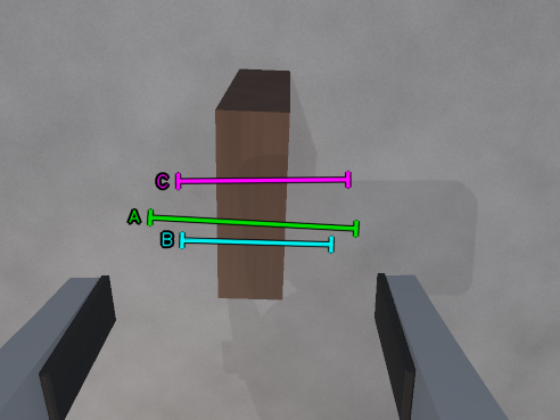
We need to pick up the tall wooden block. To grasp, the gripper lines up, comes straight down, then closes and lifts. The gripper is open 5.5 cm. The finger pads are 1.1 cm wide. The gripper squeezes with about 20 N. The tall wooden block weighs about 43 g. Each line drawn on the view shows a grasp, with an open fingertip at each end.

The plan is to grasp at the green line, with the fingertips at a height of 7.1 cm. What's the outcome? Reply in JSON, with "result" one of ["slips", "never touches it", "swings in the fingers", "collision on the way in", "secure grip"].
{"result": "never touches it"}
